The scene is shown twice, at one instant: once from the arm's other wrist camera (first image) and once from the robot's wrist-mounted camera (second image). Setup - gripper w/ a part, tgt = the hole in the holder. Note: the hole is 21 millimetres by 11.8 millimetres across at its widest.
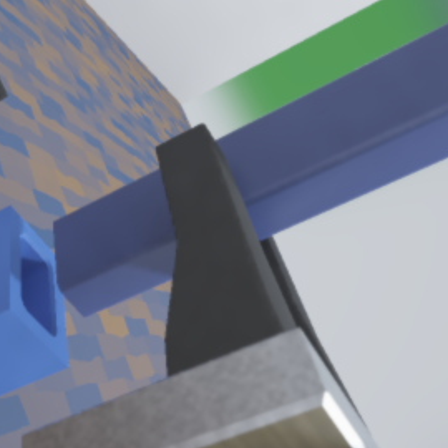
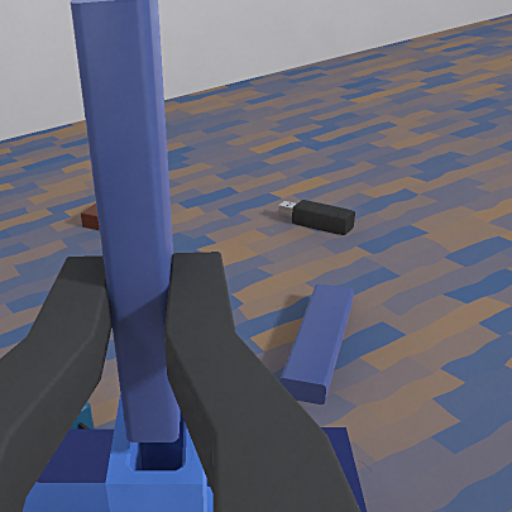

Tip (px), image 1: (69, 267)
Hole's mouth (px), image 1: (38, 282)
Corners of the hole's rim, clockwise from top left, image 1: (22, 231), (51, 263), (55, 337), (23, 304)
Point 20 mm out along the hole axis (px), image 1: (121, 243)
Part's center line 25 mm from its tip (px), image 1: (178, 216)
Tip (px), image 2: (155, 410)
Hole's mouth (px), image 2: (157, 435)
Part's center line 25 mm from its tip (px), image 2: (146, 318)
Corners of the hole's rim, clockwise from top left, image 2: (136, 405), (184, 405), (181, 468), (128, 468)
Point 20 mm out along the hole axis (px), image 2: (151, 367)
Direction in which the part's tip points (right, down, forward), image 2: [0.08, 0.81, 0.58]
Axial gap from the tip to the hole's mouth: 7.8 mm
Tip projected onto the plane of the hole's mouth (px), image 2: (157, 435)
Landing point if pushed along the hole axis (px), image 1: (38, 282)
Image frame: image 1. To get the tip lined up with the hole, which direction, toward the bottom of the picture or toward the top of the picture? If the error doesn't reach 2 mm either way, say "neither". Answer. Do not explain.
neither
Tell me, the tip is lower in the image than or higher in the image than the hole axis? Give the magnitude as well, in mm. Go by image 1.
0.0 mm
